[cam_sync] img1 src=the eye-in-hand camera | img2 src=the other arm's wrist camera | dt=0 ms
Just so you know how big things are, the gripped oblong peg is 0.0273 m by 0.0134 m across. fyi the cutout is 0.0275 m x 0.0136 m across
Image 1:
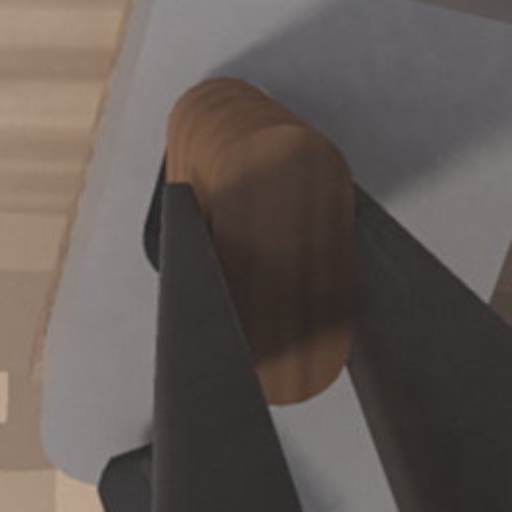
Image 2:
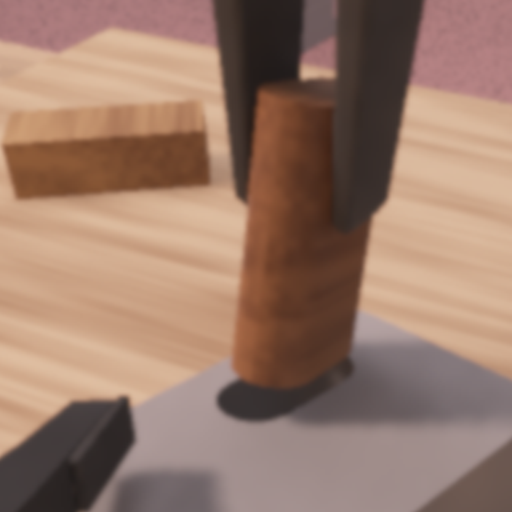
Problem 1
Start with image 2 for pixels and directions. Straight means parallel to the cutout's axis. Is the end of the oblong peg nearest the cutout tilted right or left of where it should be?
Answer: left
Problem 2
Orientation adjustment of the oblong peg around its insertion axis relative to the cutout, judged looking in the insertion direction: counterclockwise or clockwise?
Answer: clockwise
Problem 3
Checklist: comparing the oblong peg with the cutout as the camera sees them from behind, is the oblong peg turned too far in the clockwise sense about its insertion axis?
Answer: No
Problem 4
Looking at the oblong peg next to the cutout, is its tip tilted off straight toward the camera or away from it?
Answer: Its tip is tilted off toward the camera.
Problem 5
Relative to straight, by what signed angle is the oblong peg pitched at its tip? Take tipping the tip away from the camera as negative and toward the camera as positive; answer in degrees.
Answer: +7°
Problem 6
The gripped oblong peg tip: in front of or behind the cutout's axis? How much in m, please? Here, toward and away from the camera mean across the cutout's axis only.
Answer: behind, 0.0005 m
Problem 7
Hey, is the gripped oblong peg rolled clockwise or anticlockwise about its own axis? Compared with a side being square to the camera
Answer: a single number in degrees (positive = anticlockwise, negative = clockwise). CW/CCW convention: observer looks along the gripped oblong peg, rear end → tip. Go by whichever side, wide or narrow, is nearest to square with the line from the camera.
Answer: -27
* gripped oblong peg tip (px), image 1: [222, 191]
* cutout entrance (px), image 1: [212, 185]
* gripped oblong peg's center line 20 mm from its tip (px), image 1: [246, 221]
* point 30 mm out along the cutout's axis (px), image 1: [233, 280]
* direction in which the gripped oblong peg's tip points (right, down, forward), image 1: [-0.03, -0.19, 0.98]
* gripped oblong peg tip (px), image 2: [293, 356]
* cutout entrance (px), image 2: [287, 382]
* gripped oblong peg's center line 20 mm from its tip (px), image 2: [309, 243]
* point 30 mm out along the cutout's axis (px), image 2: [284, 219]
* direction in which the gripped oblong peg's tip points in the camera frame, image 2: [-0.18, 0.88, 0.44]
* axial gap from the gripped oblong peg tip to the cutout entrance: 0.0049 m
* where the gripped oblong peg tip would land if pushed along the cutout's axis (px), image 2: [294, 380]
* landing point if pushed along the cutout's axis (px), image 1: [219, 177]
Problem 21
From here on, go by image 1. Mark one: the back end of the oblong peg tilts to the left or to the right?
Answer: right
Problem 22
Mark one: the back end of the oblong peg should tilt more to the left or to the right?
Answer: left
